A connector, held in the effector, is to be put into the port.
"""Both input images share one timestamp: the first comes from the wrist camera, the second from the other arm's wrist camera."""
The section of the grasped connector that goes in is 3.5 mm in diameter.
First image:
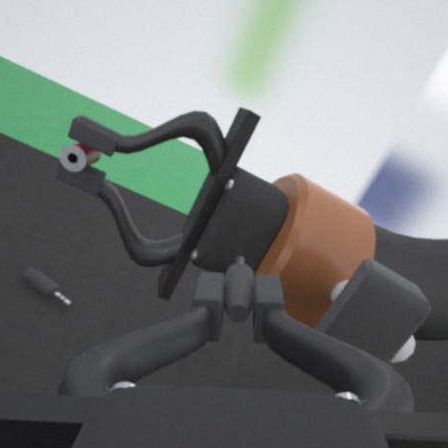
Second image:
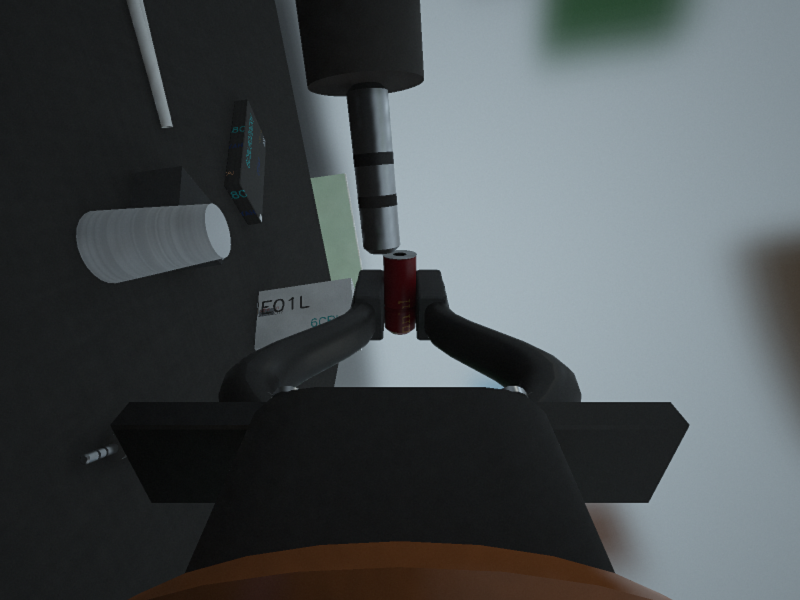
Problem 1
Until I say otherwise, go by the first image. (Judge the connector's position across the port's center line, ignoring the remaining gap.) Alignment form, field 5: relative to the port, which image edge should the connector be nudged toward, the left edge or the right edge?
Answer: Left edge
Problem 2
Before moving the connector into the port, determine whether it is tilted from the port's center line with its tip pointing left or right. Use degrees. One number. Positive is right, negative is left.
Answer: 5
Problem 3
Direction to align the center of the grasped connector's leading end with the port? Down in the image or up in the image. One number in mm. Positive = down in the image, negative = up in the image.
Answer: -34.4
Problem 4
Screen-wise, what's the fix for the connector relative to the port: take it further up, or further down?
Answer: Take it further up on the screen.
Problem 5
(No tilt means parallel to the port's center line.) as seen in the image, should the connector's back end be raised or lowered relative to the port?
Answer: it should be raised.
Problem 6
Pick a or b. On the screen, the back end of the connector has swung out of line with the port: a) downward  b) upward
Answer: a
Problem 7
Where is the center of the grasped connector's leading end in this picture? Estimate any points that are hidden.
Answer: (240, 259)
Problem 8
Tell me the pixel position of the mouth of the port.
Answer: (72, 158)
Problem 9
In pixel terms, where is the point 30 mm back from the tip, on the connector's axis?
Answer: (238, 298)
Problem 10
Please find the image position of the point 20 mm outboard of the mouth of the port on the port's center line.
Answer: (52, 165)
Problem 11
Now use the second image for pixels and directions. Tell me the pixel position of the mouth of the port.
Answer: (399, 254)
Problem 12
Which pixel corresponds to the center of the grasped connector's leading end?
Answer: (382, 251)
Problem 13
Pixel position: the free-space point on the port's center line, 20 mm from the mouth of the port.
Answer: (399, 181)
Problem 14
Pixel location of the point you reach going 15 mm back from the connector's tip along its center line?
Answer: (365, 71)
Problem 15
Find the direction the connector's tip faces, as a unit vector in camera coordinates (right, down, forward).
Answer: [0.08, 0.94, 0.32]
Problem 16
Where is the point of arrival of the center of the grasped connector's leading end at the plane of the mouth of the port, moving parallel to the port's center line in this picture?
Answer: (386, 422)
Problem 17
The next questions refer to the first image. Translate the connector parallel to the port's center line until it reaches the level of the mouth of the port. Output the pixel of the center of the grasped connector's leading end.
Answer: (237, 242)
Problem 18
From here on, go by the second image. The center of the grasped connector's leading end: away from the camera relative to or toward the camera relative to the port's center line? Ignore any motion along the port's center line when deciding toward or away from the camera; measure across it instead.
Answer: Toward
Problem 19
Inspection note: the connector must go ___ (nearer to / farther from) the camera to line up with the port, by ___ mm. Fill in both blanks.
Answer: Farther from, 71.3 mm
